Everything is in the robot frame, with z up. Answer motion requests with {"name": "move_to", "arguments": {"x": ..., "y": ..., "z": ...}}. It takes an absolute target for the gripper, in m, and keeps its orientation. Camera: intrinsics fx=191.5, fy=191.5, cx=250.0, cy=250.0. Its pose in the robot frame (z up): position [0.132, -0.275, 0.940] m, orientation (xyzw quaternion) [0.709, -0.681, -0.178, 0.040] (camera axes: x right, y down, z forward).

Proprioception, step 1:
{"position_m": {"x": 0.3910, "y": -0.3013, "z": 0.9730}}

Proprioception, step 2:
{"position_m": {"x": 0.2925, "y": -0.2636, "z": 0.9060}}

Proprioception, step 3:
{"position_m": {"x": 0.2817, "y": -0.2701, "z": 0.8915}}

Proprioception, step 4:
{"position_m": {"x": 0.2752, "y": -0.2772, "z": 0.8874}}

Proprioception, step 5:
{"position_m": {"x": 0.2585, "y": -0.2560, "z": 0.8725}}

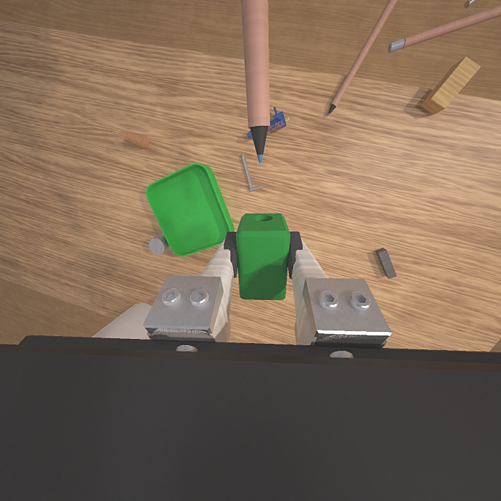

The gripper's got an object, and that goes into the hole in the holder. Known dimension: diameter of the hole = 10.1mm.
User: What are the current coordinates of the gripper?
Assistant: {"x": 0.2585, "y": -0.2560, "z": 0.8725}
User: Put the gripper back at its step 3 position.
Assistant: {"name": "move_to", "arguments": {"x": 0.2817, "y": -0.2701, "z": 0.8915}}
